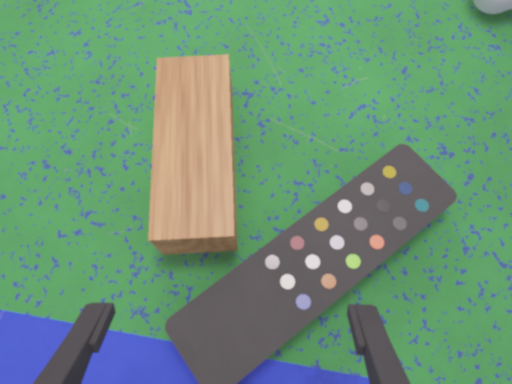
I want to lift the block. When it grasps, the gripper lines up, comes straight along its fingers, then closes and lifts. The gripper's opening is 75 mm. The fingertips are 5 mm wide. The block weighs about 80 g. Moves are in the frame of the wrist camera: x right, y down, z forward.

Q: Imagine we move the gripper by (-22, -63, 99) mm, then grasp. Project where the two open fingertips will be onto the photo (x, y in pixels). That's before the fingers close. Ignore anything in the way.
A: (136, 146) and (268, 146)

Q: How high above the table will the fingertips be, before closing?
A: 12 mm

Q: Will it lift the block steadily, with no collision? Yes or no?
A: Yes
